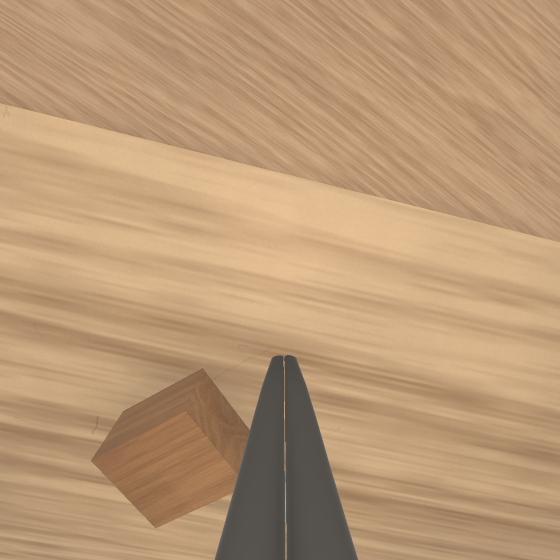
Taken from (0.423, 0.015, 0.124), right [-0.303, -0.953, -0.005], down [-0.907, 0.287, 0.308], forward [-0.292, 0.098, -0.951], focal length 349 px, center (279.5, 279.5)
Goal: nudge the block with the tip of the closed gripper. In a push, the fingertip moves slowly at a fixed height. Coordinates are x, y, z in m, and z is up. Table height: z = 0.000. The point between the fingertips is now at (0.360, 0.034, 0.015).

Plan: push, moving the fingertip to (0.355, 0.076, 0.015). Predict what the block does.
It slides, and turns counterclockwise by about 20° (seen from above).
